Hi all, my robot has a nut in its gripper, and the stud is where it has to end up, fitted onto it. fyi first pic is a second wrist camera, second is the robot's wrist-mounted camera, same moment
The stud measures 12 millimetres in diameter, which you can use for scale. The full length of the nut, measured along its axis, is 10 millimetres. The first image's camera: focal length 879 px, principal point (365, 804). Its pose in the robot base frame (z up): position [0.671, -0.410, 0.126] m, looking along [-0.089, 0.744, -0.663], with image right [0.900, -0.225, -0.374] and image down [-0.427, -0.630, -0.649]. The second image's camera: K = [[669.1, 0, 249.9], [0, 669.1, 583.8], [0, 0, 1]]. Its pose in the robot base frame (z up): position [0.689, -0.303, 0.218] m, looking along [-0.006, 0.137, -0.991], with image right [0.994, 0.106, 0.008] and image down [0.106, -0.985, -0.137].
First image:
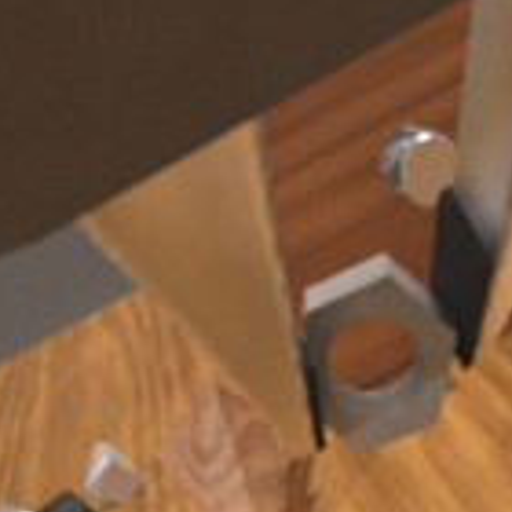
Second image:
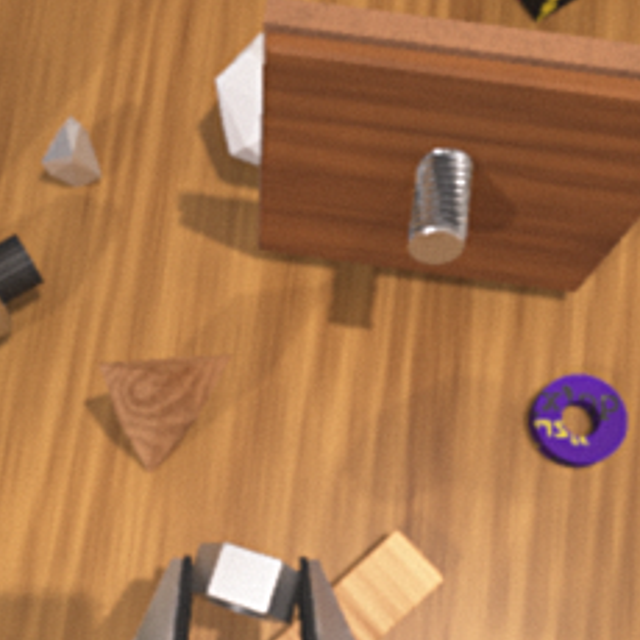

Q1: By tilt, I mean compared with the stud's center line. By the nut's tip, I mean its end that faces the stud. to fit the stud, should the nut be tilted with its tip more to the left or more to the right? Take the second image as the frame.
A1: left

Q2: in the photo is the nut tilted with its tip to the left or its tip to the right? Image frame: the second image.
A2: right

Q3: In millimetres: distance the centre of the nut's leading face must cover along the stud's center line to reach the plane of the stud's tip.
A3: 71.2 mm

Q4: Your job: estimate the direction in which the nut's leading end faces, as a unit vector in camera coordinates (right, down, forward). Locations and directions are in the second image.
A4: [0.31, -0.94, 0.13]

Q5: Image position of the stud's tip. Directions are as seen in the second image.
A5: (435, 248)

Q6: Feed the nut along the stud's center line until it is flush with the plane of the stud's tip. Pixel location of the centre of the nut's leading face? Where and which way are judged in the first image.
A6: (300, 251)

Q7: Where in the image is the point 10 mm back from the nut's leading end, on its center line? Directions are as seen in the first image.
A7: (374, 369)

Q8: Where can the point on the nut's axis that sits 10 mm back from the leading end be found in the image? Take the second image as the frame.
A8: (237, 607)

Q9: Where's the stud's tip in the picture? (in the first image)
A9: (431, 171)

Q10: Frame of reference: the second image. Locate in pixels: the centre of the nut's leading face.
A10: (253, 559)

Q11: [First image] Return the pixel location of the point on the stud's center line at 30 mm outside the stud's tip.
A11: (475, 191)

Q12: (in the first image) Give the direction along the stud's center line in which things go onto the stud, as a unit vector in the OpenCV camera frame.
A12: [-0.19, -0.64, 0.74]

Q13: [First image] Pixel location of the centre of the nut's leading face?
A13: (371, 343)

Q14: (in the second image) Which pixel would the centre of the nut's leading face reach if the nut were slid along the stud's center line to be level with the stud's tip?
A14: (299, 234)
